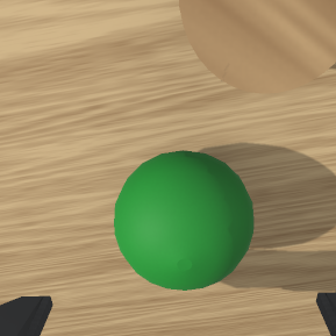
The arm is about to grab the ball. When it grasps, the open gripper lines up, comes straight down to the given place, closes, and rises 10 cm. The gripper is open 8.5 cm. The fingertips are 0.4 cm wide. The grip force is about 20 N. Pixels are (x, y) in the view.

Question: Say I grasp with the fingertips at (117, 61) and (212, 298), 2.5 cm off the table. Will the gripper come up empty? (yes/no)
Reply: no
